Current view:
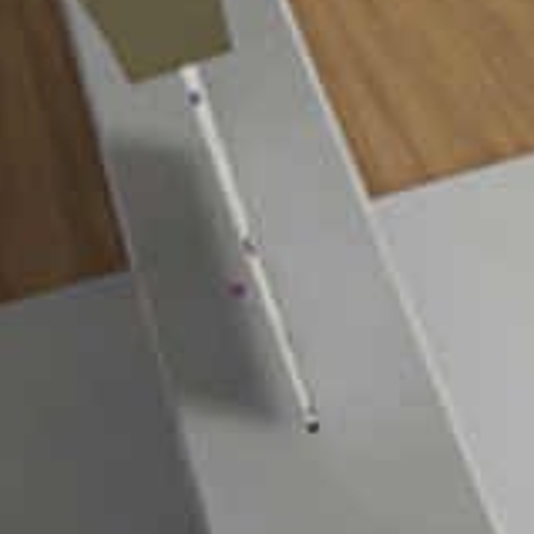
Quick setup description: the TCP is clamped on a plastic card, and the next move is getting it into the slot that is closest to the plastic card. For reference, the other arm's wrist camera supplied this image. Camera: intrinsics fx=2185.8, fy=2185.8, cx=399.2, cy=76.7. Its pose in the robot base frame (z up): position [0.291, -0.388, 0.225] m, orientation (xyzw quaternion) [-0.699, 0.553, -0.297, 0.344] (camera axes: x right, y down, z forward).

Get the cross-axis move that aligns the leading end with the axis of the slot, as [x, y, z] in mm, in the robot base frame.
[0.1, 0.1, 0.0]
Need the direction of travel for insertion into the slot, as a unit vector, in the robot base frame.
[0.11, -0.21, -0.97]
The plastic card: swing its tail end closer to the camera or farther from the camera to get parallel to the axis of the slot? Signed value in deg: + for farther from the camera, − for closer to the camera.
0
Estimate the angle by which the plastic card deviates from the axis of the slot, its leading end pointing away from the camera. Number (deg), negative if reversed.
0
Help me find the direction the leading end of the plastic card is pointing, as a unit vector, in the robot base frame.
[0.12, -0.22, -0.97]
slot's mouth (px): (265, 282)
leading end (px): (262, 275)
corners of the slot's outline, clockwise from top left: (219, 160), (227, 157), (318, 424), (308, 427)
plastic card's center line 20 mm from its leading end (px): (221, 160)
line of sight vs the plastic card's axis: 47°
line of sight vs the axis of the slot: 47°
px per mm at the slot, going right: 7.9
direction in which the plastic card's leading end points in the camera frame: [0.21, 0.75, 0.63]
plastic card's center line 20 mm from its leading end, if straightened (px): (223, 160)
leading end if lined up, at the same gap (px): (262, 275)
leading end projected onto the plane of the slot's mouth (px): (265, 283)
